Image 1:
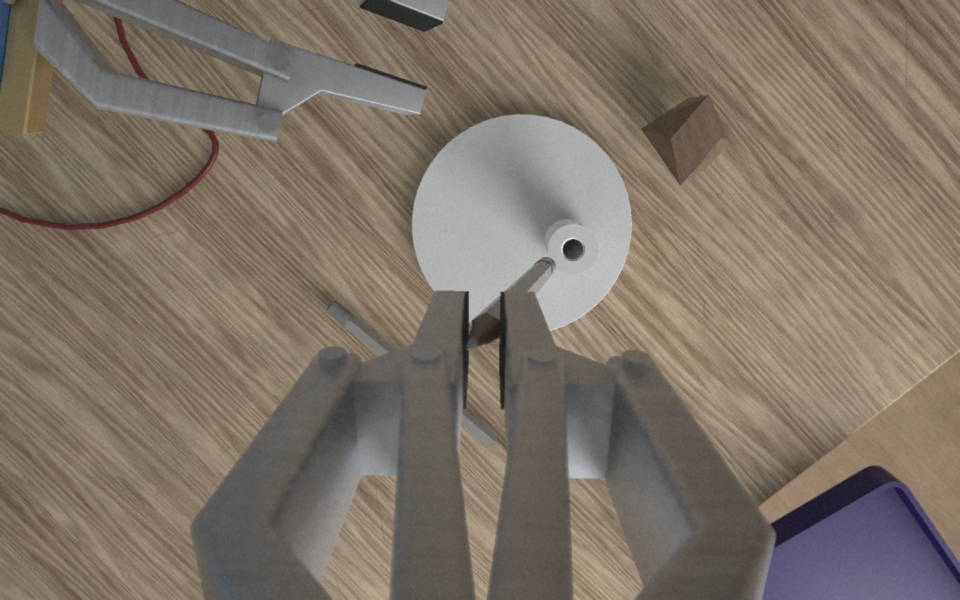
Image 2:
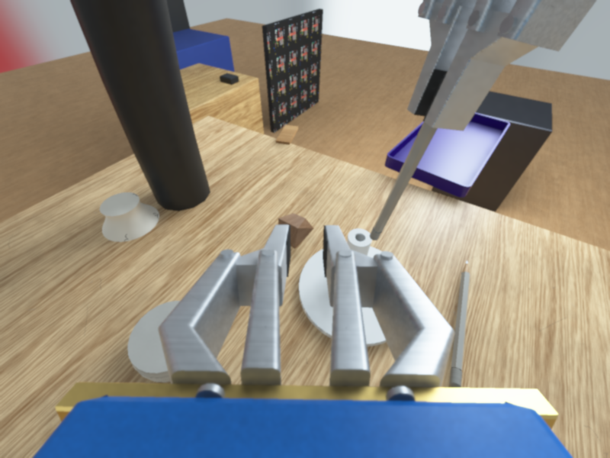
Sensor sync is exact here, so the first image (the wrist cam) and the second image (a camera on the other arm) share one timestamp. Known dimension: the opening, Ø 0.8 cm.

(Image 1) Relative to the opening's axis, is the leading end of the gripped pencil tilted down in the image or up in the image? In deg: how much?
up, 1°
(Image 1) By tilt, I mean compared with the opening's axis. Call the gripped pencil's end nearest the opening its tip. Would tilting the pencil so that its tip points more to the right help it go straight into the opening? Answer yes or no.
no
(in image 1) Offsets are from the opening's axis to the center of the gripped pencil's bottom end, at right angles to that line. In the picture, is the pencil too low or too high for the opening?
It's too low in the picture.
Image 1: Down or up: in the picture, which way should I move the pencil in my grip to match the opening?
up
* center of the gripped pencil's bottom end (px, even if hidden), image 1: (546, 266)
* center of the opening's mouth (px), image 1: (573, 249)
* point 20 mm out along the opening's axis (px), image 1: (577, 254)
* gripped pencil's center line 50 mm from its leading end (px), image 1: (525, 288)
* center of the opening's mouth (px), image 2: (360, 237)
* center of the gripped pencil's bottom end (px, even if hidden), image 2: (373, 237)
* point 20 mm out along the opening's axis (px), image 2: (364, 220)
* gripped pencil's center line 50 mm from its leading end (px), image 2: (395, 194)
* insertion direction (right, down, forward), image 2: [-0.01, 0.68, 0.73]
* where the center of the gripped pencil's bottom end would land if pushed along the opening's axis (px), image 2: (371, 245)
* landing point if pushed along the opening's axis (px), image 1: (545, 262)
